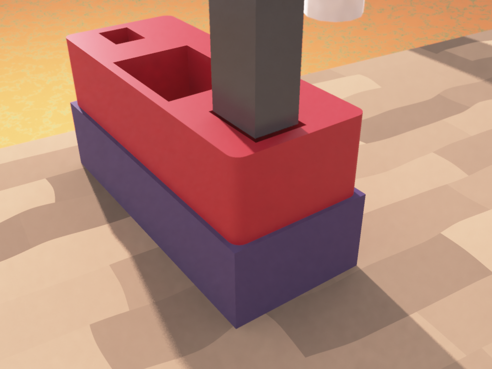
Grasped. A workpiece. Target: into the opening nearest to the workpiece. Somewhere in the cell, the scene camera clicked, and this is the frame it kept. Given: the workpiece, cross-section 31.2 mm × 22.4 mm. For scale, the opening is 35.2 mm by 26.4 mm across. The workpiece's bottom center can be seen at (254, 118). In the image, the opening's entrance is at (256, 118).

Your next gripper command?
It's lined up and straight, so slide it straight in.
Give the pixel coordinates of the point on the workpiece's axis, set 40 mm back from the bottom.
(255, 25)
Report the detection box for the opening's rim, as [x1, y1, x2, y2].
[208, 96, 306, 142]
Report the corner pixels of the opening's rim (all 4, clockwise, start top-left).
(208, 111), (257, 96), (306, 125), (255, 142)
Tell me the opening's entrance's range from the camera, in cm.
25.3 cm
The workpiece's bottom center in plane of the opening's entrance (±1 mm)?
yes
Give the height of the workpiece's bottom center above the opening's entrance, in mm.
0.2 mm
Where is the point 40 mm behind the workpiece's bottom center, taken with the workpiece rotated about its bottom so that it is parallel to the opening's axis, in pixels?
(254, 25)
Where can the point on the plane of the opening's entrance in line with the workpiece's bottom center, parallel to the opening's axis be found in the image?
(254, 118)
